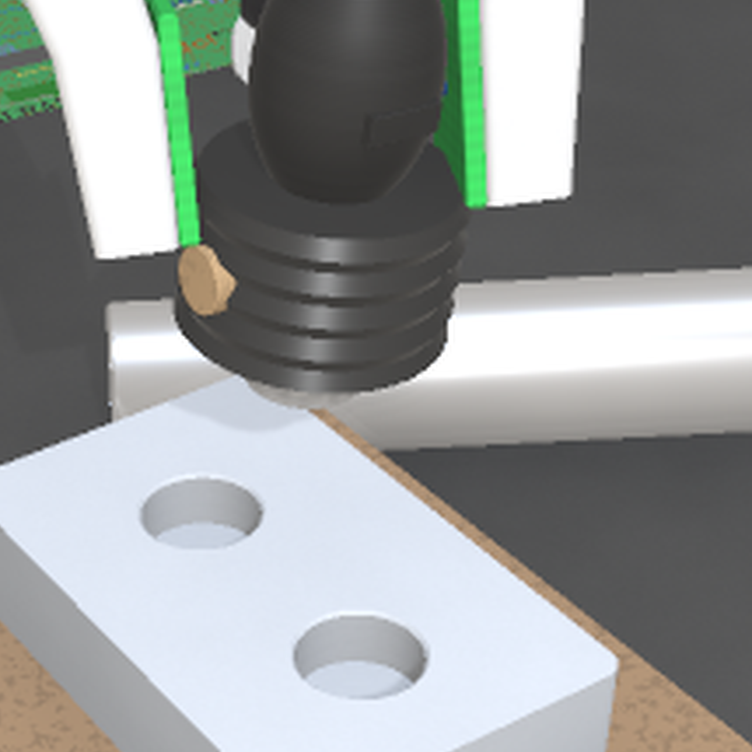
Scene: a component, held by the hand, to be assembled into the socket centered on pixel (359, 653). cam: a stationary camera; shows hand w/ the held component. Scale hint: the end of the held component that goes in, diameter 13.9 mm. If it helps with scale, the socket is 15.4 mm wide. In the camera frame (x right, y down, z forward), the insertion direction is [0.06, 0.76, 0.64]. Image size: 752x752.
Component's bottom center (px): (301, 376)
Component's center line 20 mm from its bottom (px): (324, 219)
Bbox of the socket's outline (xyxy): [293, 612, 426, 697]
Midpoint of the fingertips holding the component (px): (321, 206)
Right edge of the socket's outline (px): (426, 655)
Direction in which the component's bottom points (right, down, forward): [-0.05, 0.76, 0.64]
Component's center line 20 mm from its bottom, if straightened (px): (304, 219)
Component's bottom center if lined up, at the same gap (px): (368, 439)
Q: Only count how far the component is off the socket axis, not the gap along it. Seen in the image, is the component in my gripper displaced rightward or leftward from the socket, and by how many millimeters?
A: Leftward, 7.6 mm
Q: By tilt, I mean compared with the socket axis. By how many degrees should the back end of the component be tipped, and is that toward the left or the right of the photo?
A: 6°, toward the left.
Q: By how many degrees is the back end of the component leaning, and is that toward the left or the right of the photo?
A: 6°, toward the right.
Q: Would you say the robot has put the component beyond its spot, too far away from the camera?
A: Yes
